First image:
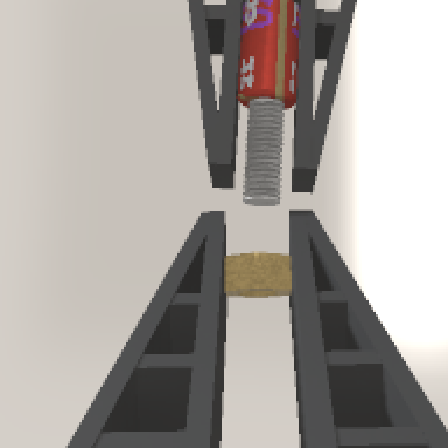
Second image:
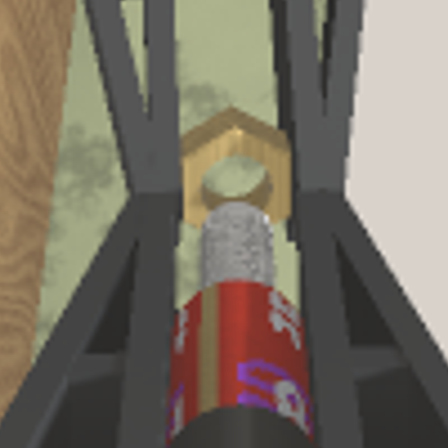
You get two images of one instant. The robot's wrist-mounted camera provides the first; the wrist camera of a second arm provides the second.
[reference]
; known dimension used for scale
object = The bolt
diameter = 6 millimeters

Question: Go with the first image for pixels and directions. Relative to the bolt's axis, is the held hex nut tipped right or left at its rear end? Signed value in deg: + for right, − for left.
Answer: 3.9
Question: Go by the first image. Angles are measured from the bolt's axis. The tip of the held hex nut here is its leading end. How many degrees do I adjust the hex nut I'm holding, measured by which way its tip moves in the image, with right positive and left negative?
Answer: 3.9°
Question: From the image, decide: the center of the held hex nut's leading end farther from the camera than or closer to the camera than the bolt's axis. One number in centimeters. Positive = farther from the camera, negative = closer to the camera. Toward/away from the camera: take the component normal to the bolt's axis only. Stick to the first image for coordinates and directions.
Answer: 0.0
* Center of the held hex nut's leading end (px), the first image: (257,257)
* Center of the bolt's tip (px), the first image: (261,202)
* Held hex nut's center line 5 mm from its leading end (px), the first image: (258,292)
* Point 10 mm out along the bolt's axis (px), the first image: (257,269)
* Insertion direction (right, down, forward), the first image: [0.05, -0.92, 0.40]
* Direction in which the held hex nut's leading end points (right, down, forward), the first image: [-0.02, -0.92, 0.40]
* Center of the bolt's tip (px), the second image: (236,233)
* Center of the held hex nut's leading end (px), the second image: (236,189)
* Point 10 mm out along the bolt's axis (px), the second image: (235,180)
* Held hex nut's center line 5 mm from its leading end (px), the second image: (232,164)
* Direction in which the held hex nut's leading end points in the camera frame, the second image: [0.09, 0.21, -0.97]
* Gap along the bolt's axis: 0.8 cm
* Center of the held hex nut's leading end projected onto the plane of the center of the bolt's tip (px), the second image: (237,233)
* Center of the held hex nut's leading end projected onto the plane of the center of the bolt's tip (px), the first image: (260,202)
